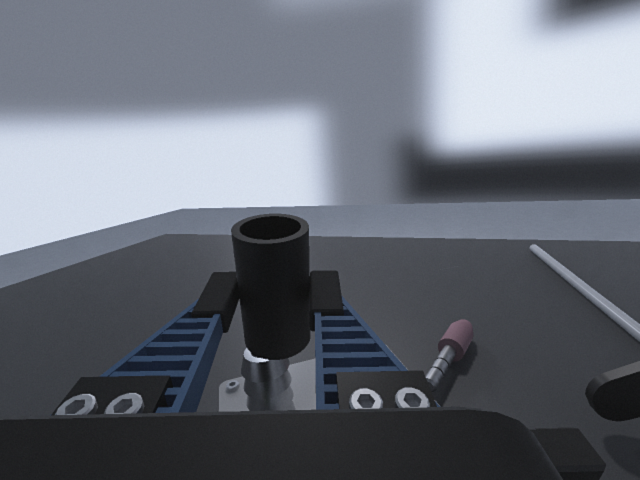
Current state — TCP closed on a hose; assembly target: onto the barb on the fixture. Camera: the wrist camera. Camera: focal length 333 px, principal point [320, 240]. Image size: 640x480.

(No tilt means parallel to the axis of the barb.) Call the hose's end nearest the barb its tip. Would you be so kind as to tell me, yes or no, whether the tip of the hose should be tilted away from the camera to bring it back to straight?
No

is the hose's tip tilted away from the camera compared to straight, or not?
yes

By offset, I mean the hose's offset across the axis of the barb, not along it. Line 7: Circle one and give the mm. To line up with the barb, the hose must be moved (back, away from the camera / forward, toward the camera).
Back, away from the camera, 3.2 mm

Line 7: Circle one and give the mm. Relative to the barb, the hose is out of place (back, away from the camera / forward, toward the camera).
Forward, toward the camera, 3.2 mm

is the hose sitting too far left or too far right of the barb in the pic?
too far right

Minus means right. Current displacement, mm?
-5.5 mm

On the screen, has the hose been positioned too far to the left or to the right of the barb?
It has been positioned too far to the right.

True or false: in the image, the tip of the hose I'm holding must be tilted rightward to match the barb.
True

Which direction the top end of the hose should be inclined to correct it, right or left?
It should be inclined to the left.
